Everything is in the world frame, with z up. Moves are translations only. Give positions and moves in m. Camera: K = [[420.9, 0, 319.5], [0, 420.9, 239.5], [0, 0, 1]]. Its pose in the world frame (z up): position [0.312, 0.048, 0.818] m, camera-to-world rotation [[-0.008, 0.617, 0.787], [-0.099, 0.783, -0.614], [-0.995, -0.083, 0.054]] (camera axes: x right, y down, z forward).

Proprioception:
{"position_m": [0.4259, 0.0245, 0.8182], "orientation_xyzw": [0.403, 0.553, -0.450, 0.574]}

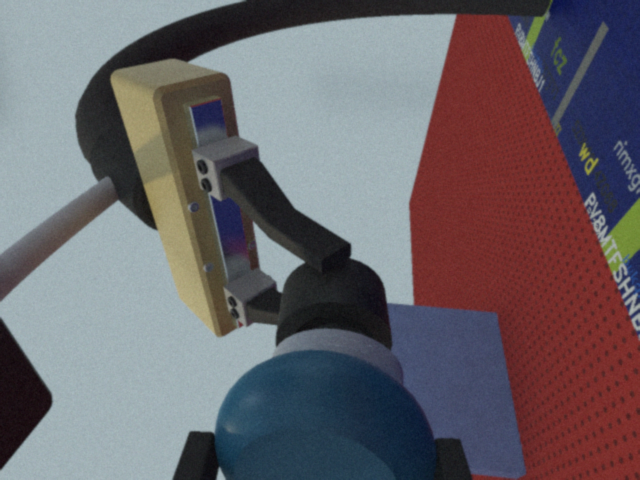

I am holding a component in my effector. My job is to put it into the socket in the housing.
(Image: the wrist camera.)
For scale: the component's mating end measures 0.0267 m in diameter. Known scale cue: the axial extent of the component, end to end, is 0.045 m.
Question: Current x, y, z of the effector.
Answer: [0.4259, 0.0245, 0.8182]
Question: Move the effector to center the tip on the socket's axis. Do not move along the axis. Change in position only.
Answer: [0.0014, 0.0005, 0.0015]
